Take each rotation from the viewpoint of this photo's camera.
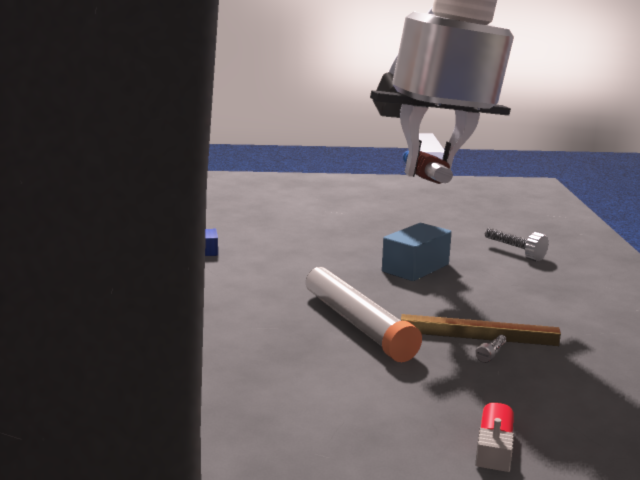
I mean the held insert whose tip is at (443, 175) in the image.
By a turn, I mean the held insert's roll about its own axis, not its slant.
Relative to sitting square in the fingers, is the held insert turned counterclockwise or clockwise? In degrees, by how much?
13° clockwise

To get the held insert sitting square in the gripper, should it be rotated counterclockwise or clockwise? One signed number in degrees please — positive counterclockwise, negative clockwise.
13
